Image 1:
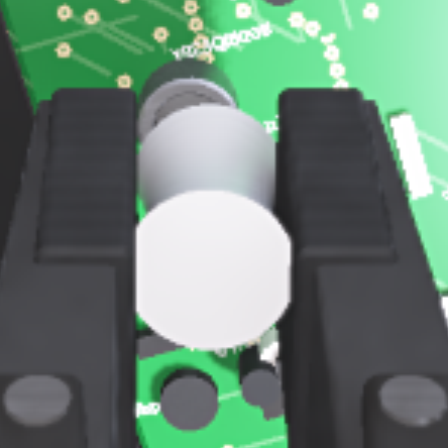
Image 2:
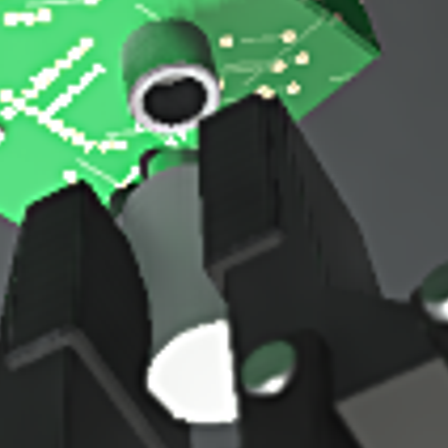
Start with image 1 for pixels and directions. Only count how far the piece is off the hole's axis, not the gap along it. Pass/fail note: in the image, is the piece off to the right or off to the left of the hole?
Off to the right

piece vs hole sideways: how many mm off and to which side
2 mm, right

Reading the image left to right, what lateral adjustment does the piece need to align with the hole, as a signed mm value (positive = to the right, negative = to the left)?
-2 mm

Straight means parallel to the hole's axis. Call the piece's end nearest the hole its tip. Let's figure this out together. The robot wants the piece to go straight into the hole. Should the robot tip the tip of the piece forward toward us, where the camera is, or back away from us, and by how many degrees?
Back away from us, 2 degrees.

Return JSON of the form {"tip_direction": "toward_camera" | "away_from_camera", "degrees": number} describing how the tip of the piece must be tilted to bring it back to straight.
{"tip_direction": "away_from_camera", "degrees": 2}

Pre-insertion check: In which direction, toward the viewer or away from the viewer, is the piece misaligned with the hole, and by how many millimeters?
Toward the viewer, 1 mm

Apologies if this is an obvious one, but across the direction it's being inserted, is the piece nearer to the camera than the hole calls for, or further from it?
nearer

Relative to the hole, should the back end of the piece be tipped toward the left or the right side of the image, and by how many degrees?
Toward the right side, 2 degrees

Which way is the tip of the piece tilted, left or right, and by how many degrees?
Right, 2 degrees
